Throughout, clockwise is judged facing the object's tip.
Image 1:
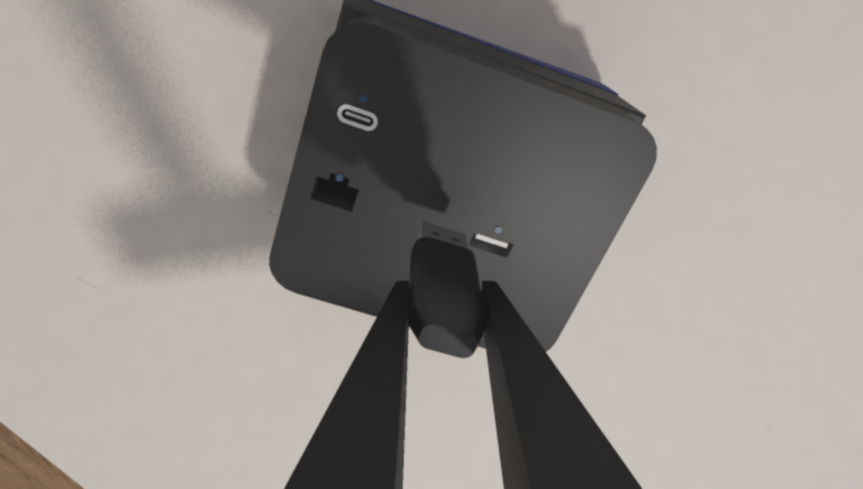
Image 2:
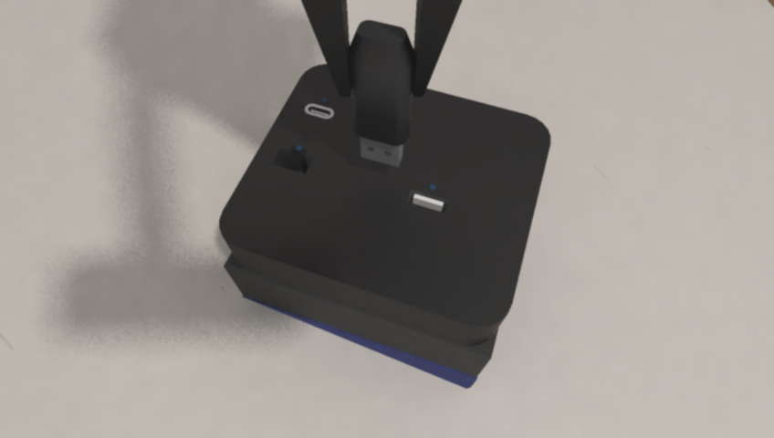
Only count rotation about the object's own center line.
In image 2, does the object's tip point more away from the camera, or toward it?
Away
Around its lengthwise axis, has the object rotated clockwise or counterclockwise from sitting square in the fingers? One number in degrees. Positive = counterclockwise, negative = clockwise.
18
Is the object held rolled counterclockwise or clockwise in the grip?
Counterclockwise
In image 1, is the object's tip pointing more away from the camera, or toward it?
Away
